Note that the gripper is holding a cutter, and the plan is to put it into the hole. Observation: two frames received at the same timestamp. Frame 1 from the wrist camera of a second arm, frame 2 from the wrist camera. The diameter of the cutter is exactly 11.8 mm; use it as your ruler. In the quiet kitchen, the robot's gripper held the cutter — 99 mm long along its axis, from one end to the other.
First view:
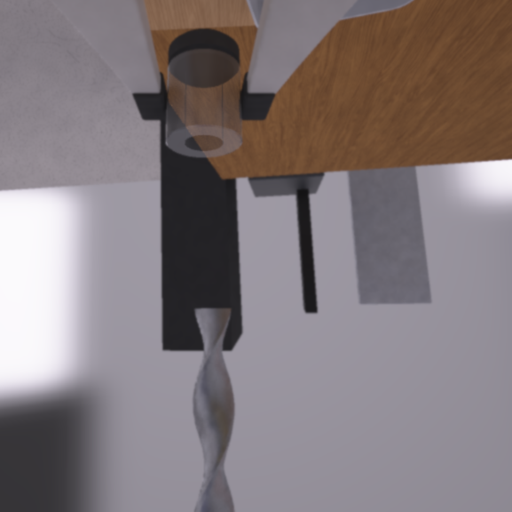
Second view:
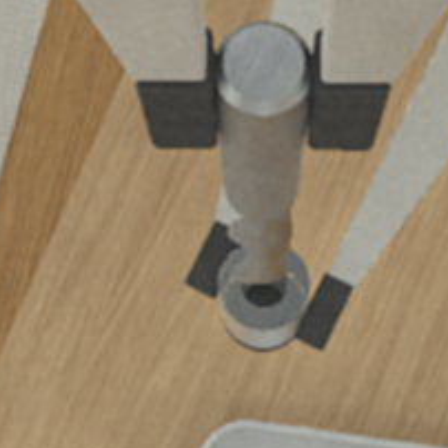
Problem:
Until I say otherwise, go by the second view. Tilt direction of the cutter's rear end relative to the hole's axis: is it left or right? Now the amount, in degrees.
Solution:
0°

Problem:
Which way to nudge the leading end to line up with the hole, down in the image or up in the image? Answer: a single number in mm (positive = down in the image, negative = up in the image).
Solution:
-8.6

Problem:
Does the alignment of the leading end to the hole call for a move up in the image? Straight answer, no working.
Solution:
yes

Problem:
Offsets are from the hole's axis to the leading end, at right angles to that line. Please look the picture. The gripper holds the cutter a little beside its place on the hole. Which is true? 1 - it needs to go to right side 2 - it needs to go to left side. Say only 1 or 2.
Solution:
1

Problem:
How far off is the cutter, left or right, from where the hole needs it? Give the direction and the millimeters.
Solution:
1.4 mm left

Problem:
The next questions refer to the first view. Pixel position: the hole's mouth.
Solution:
x=203, y=143

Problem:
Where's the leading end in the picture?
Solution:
x=212, y=308

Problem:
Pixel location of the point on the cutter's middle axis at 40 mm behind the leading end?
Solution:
x=214, y=464

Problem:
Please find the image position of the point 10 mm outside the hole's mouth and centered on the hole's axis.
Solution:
x=203, y=173

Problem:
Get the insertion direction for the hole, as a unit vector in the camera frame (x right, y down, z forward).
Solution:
[0.00, -0.95, 0.30]

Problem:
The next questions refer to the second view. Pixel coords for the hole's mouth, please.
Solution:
x=264, y=284

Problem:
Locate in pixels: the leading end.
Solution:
x=259, y=270

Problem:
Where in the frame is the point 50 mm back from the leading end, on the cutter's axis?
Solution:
x=261, y=195

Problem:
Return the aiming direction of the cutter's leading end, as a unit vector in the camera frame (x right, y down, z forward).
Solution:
[0.00, 0.16, 0.99]

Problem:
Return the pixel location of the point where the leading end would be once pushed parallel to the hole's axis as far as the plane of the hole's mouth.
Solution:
x=258, y=317

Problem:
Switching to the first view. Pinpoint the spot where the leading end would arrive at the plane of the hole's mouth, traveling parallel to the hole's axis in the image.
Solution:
x=211, y=153

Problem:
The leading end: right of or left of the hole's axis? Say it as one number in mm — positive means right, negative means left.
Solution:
2.5
